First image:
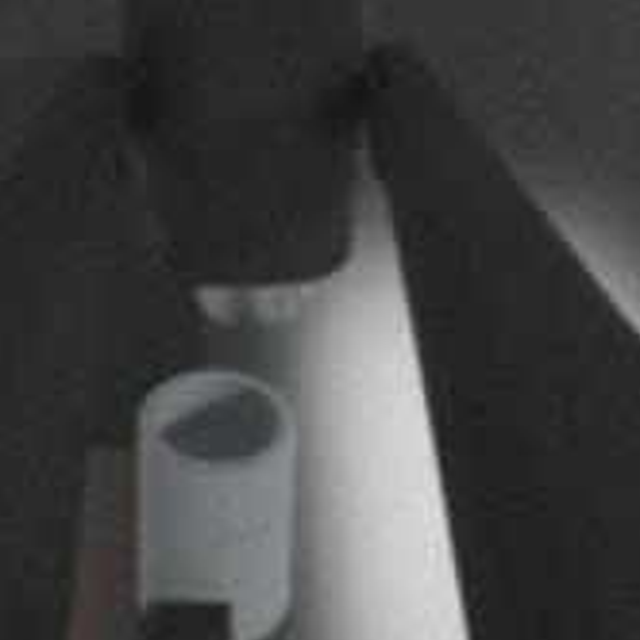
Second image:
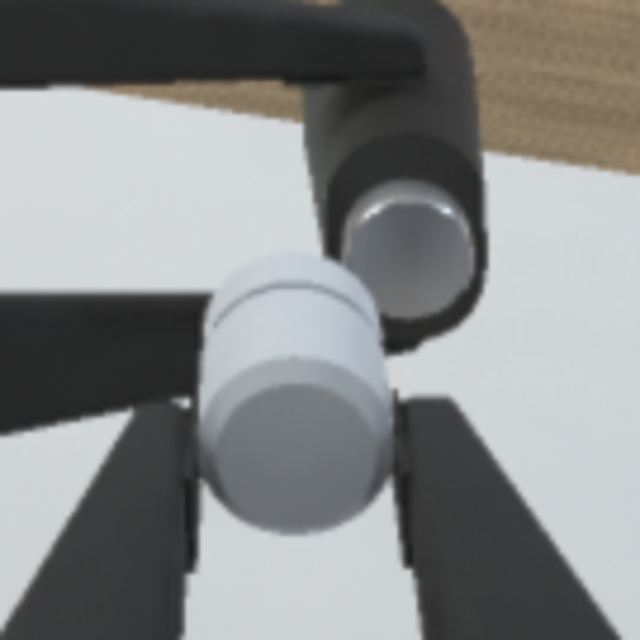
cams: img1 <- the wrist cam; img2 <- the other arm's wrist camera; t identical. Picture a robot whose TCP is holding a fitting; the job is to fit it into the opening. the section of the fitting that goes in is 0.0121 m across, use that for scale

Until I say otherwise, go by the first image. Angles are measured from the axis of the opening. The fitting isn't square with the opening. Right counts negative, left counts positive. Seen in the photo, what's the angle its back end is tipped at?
3°

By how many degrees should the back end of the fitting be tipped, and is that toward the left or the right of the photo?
3°, toward the right.

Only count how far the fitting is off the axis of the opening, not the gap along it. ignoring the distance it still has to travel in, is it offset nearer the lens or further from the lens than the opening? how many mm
further from the lens, 11.1 mm

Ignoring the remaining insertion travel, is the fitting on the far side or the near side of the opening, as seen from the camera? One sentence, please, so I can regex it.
It is on the far side.

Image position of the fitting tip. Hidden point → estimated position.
(253, 294)

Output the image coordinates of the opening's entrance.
(217, 418)

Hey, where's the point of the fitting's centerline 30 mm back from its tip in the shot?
(243, 37)

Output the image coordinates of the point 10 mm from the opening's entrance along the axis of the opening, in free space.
(218, 337)

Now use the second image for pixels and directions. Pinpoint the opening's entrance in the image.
(291, 332)

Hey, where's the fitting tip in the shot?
(408, 259)

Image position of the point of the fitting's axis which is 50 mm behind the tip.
(390, 122)

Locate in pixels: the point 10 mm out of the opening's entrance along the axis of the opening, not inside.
(290, 289)

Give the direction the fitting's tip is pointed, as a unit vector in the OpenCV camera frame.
[-0.04, 0.28, -0.96]

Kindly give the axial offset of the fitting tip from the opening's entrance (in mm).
7.1 mm

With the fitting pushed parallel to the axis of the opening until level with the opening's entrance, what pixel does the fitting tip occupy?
(414, 289)

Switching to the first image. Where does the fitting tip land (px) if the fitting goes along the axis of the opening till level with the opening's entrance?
(252, 349)

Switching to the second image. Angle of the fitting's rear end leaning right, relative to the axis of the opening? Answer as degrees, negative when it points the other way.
1
